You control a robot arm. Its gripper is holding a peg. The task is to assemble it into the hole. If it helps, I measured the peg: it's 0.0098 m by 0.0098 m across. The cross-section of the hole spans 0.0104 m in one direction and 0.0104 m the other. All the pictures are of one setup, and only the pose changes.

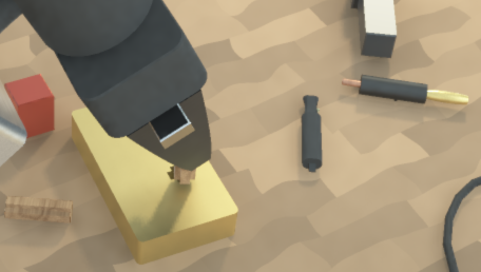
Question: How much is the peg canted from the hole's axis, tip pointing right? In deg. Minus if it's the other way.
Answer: 0

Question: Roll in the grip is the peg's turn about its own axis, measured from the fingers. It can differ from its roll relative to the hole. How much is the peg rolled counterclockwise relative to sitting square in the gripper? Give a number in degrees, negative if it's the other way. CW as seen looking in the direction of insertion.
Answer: -22

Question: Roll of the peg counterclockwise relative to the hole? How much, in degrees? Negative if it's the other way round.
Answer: -22

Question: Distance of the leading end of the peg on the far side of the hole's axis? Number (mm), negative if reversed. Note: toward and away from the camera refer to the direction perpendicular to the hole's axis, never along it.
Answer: -3.9

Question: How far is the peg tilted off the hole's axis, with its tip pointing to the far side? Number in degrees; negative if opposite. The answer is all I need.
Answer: 0

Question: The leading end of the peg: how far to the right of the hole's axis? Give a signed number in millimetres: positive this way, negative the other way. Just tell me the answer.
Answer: 2.7
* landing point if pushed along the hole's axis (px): (184,179)

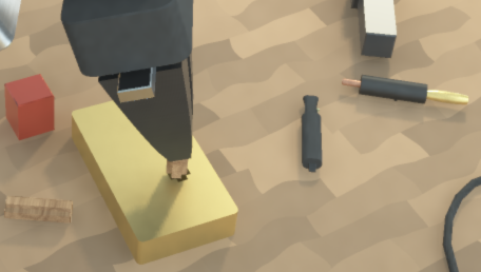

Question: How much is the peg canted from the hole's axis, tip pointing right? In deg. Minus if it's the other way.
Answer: 0

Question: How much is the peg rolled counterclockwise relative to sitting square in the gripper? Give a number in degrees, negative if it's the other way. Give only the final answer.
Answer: -1

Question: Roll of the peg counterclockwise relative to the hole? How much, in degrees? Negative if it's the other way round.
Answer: -26

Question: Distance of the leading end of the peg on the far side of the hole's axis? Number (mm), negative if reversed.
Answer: -0.6

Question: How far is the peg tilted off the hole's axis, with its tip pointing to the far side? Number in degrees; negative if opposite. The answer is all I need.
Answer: 0

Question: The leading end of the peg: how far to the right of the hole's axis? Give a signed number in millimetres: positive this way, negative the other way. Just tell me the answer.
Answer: -1.2
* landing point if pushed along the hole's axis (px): (176,173)

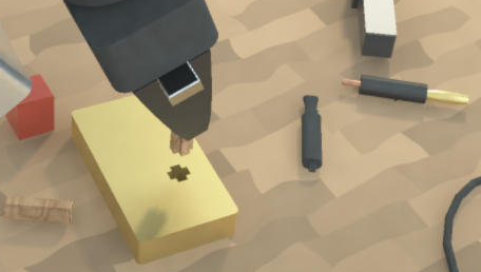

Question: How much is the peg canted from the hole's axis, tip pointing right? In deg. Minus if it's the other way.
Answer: 0

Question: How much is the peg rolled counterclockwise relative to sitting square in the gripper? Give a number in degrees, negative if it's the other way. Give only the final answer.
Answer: 0

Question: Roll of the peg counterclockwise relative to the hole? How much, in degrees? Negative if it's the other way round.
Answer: 0

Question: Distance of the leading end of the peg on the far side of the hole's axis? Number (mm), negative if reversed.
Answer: 0.0

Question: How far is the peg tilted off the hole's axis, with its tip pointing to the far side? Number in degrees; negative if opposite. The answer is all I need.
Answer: 0

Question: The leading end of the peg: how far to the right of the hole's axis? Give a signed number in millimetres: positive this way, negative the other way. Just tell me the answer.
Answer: 0.0
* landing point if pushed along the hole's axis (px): (178,173)
